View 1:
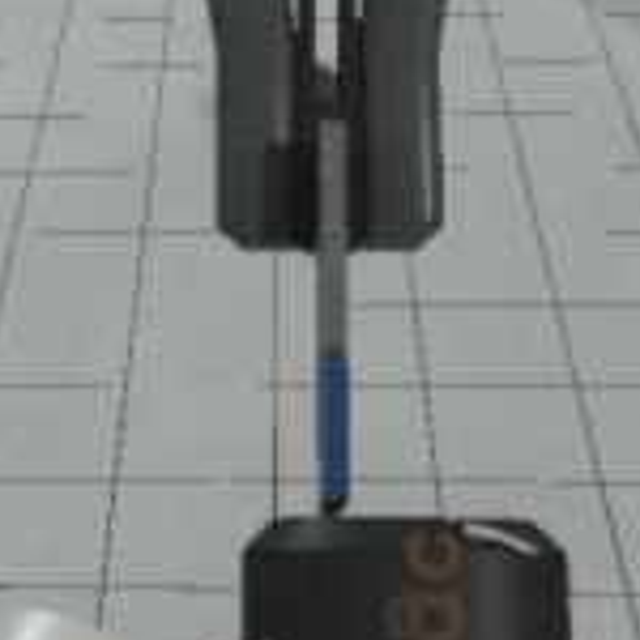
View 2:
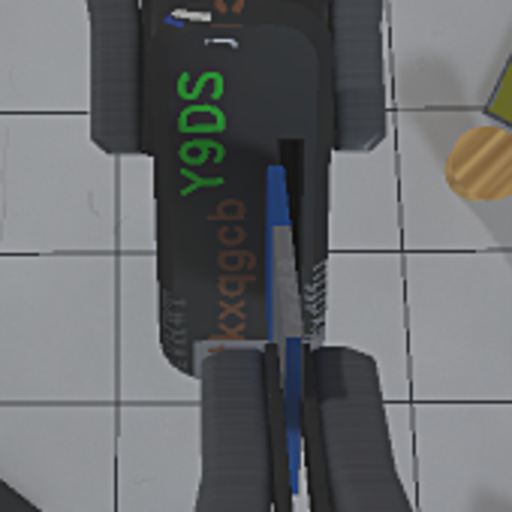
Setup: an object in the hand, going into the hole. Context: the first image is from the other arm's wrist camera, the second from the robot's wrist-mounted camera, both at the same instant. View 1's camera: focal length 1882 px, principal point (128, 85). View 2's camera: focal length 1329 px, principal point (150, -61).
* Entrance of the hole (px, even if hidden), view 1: (308, 533)
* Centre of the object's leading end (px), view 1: (333, 510)
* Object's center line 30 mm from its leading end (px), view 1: (328, 175)
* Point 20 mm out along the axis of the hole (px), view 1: (306, 302)
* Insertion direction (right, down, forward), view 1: [-0.02, 0.96, -0.27]
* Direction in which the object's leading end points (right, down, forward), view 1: [-0.02, 0.96, -0.27]
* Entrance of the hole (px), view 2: (289, 218)
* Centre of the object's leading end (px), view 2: (274, 240)
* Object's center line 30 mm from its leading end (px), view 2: (291, 405)
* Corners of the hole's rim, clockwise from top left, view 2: (281, 142), (300, 142), (297, 290), (279, 291)
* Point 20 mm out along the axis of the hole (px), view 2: (301, 319)
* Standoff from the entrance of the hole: 2.1 mm
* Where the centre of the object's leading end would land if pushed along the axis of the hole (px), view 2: (273, 230)
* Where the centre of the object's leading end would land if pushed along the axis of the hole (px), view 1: (333, 534)
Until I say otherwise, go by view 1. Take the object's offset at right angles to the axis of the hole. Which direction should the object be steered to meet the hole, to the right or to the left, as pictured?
It should be steered to the left.
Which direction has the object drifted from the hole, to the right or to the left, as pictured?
It has drifted to the right.
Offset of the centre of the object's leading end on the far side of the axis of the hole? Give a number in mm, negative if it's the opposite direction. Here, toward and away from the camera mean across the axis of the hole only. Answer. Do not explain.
2.0
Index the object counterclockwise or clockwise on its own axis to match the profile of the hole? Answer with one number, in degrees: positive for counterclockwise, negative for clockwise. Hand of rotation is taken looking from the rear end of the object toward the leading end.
0
